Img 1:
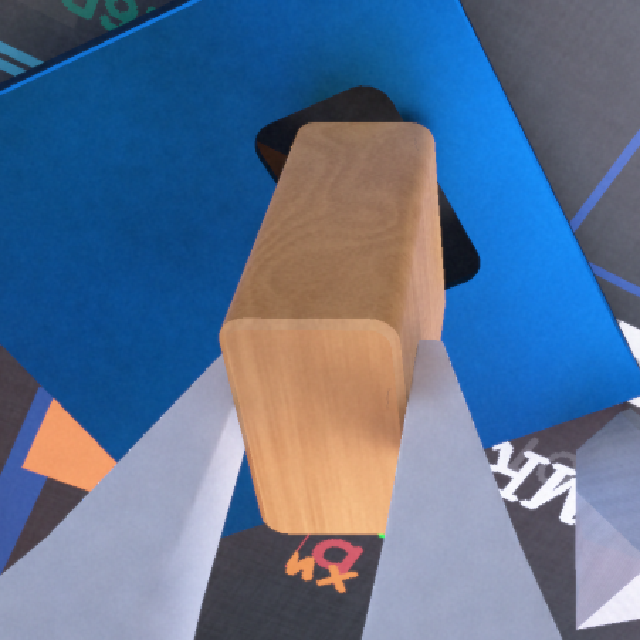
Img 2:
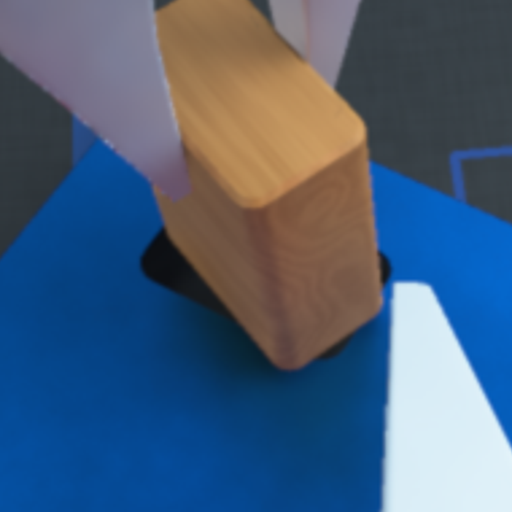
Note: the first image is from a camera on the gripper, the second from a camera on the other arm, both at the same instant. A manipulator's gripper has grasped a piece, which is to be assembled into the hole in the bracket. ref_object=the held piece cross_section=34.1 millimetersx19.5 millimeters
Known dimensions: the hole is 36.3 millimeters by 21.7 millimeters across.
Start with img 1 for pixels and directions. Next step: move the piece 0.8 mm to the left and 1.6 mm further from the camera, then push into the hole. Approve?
Not yet. That move goes the wrong way. Tilt the piece's back end 2° to the right, pivoting on its leading end. Roll it 23° anticlockwise, as seen from its back end. Shift the piece 0.8 mm to the left and 1.6 mm nearer to the camera. Then guide it straight in.
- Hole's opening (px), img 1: [372, 207]
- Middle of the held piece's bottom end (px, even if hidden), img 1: [375, 223]
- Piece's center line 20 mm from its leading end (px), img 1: [356, 303]
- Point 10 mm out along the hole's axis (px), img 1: [366, 244]
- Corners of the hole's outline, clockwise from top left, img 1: [242, 135], [378, 76], [489, 273], [368, 319]
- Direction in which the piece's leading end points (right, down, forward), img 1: [0.01, -0.62, 0.78]
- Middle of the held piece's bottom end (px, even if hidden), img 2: [273, 266]
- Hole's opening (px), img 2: [265, 265]
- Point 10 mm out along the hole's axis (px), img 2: [260, 230]
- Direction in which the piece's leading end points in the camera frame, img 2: [0.02, 0.49, 0.87]
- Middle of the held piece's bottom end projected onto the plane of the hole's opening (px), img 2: [274, 271]
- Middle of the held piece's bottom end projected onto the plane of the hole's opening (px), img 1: [376, 217]
